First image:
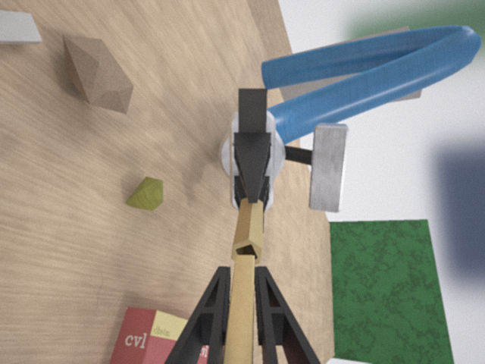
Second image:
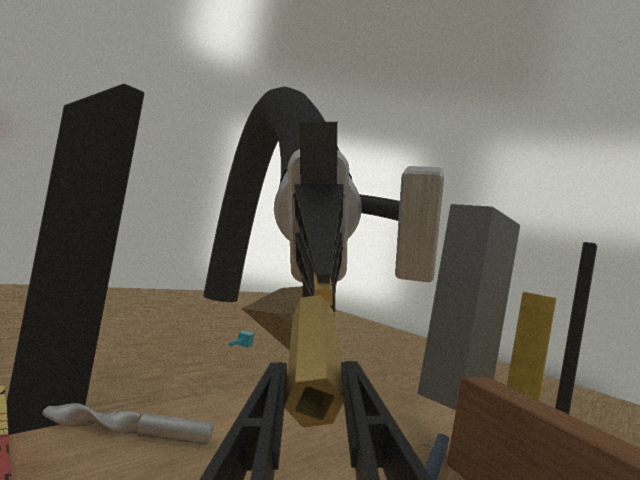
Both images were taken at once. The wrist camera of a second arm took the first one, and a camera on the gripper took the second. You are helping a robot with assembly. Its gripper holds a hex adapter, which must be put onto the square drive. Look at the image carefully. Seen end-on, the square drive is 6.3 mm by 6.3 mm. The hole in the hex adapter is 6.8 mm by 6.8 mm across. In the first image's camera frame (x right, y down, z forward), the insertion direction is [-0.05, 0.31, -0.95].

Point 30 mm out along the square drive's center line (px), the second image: [326, 341]
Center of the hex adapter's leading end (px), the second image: [313, 312]
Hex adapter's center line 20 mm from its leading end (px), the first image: [249, 229]

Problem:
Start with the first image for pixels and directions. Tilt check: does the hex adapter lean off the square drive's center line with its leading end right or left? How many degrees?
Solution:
1.2° left

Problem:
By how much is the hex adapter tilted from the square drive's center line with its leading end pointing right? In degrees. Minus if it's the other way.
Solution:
-1.2
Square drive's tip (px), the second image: [323, 297]
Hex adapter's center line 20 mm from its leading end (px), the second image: [313, 343]
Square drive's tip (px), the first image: [245, 263]
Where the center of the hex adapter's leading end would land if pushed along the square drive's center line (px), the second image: [312, 297]
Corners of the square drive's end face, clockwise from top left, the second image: [314, 289], [332, 289], [332, 305], [314, 305]
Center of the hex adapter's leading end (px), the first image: [246, 253]

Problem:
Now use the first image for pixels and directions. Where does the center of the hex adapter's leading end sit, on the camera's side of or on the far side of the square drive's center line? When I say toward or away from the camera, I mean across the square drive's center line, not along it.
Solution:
Far side

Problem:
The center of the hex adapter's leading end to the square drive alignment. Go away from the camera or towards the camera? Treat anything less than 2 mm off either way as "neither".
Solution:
Towards
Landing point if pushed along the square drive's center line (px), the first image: [245, 272]

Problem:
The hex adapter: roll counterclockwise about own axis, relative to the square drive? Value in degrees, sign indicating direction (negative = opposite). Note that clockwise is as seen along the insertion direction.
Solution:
-22.9

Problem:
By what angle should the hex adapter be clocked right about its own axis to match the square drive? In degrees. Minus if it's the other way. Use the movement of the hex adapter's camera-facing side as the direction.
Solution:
+22.9

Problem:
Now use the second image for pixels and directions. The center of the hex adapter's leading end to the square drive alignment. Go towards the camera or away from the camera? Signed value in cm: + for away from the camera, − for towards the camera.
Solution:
+0.03

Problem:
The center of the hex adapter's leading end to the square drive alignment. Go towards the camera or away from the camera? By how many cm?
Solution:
0.03 cm away
